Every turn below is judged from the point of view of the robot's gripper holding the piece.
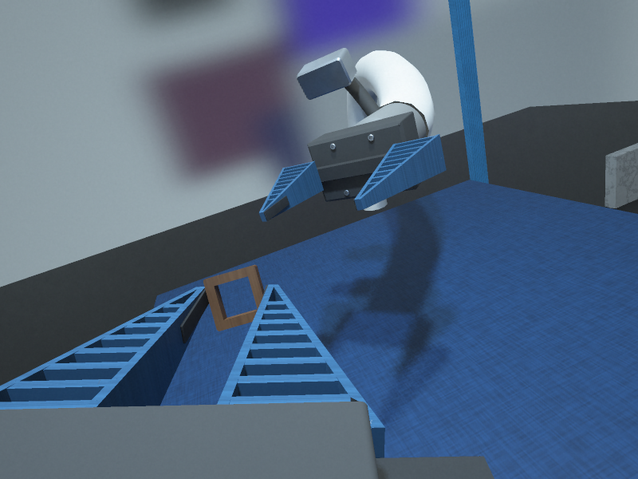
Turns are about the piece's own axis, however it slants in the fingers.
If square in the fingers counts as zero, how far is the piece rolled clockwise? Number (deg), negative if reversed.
-14
